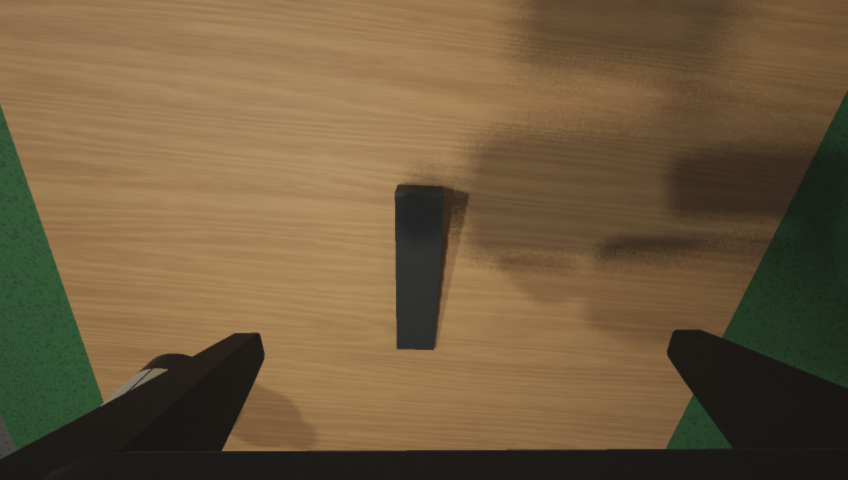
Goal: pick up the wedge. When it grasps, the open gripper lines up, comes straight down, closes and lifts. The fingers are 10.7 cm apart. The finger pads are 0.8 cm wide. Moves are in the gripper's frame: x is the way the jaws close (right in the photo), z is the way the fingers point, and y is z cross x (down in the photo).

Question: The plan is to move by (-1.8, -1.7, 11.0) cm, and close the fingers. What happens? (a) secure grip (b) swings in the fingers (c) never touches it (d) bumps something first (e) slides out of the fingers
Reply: a

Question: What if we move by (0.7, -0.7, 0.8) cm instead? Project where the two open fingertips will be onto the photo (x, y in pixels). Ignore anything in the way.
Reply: (295, 305) and (678, 301)

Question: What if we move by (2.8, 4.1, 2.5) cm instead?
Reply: (387, 390) and (671, 388)
